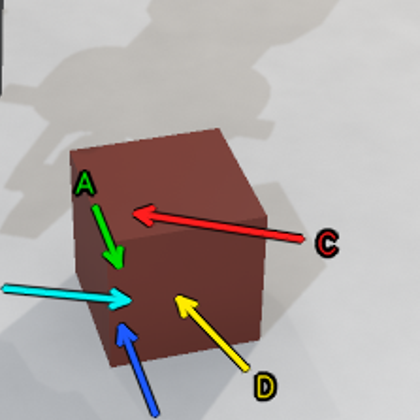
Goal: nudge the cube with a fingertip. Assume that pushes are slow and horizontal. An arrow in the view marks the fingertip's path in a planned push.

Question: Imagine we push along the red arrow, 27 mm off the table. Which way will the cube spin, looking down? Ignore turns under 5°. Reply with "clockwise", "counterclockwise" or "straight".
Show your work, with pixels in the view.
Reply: The push goes from [300, 239] to [136, 213].
In the view, it goes mostly left.
The center of mass is at [165, 246]. Projected to the push's height, it's at [165, 254].
The push's line passes above the center of mass.
Pushing left, above the center of mass, turns it counterclockwise.
Answer: counterclockwise
